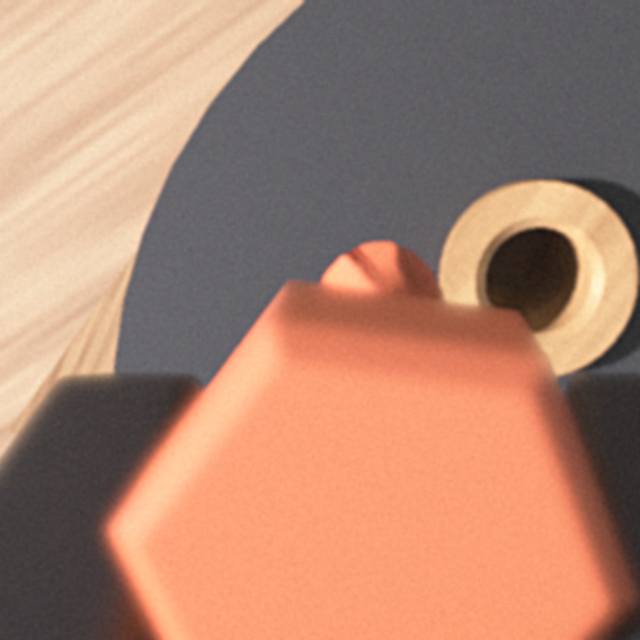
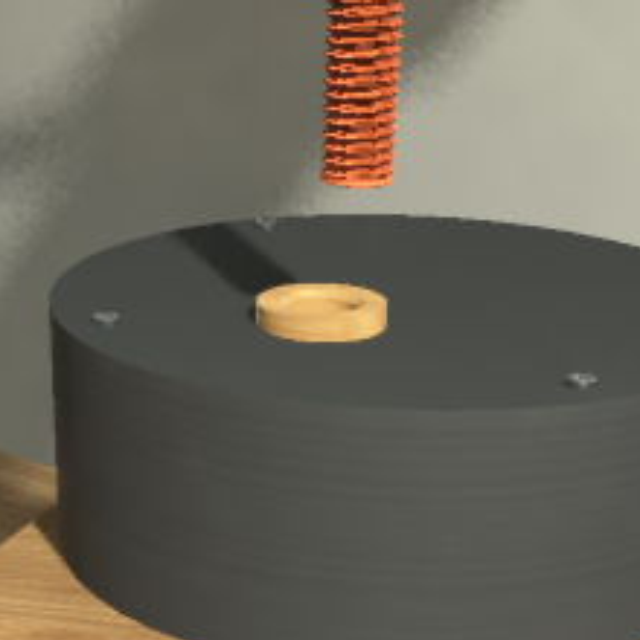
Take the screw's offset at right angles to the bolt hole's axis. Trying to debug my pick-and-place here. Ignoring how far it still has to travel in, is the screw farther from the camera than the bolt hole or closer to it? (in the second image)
Closer
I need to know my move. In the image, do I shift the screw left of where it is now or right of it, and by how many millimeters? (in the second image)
Left of it, 4.8 mm
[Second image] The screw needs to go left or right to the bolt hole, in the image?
Left
